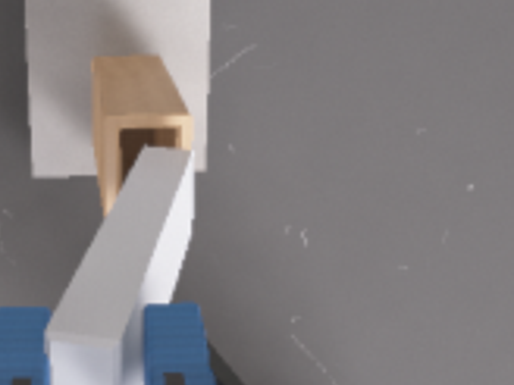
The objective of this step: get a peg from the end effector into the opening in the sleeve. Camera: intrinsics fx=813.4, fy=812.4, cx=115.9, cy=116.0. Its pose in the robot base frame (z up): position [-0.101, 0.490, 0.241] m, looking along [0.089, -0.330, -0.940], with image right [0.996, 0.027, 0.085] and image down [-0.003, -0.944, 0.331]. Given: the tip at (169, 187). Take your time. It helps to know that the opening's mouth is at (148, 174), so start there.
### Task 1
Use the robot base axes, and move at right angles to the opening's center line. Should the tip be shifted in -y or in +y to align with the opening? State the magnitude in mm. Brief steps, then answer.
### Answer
Move right ≈ -3.5 mm, along [0.94, 0.33, 0.00]
Move away from the camera ≈ -3.4 mm, along [0.33, -0.94, 0.00]
y: -3.5 × 0.33 + -3.4 × -0.94 = 2.0 mm
Answer: +y, 2.0 mm

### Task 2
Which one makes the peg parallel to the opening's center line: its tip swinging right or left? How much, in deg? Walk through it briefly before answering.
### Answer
Tip at (169, 187)
50 mm back along its center line: (119, 307)
If it were straight, that would be at (211, 307)
The difference has a component of 87.6 px left
At about 5.82 px/mm, that's 87.6 / 5.82 = 15.1 mm
Its rear end leans asin(15.1 / 50) = 18° that way, so its tip points right
Answer: Left, 18°

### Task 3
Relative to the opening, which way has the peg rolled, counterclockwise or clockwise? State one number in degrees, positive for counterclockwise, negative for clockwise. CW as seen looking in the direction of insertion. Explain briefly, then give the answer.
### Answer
Across its tip, its midline runs from (149, 185) to (188, 188)
Matched to the opening, that would run from (149, 185) to (188, 188)
So it's rolled about 0°
Answer: 0

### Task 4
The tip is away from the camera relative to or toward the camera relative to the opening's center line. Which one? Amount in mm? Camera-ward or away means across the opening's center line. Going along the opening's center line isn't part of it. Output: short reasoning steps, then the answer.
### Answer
Tip at (169, 187), opening at (148, 174)
Gap along the axis ≈ 2.9 mm
Pushed straight in, it lands at (167, 181)
Its miss has a component of 13.3 px away from the camera
Scale that way ≈ 3.93 px/mm
Offset = 13.3 / 3.93 = 3.4 mm
Answer: Away, 3.4 mm

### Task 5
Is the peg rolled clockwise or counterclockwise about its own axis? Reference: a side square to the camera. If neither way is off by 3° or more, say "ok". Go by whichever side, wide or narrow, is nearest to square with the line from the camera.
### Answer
Counterclockwise

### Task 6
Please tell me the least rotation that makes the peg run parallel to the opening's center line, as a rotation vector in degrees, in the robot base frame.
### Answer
[-1, 18, 0]

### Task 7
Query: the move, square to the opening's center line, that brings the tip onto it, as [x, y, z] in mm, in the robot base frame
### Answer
[-4.5, 2.0, 0.0]
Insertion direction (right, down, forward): [-0.09, -0.33, 0.94]
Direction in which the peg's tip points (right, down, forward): [0.23, -0.33, 0.91]
